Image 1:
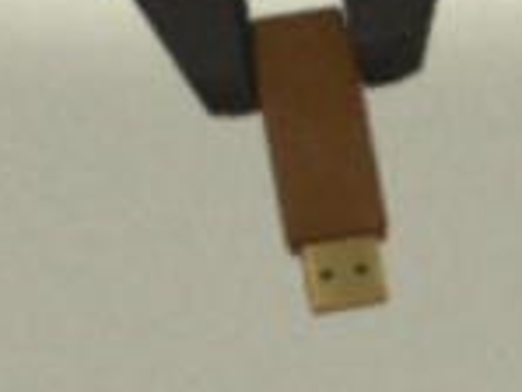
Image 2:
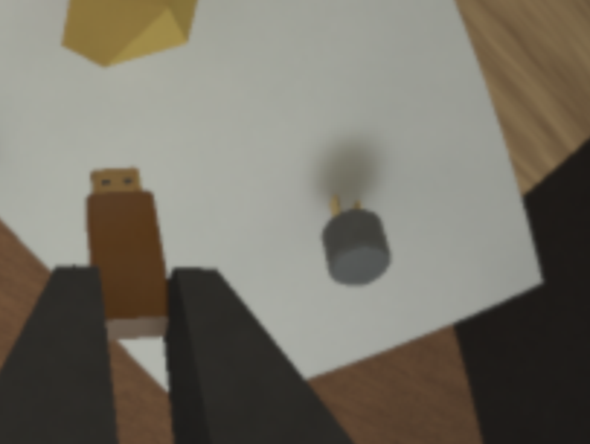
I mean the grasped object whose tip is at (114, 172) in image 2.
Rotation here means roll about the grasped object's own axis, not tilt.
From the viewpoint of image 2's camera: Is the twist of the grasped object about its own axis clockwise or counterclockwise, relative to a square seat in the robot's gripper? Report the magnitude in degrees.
counterclockwise, 7 degrees

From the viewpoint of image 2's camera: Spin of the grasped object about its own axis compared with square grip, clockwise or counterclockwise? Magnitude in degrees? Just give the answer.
counterclockwise, 7 degrees
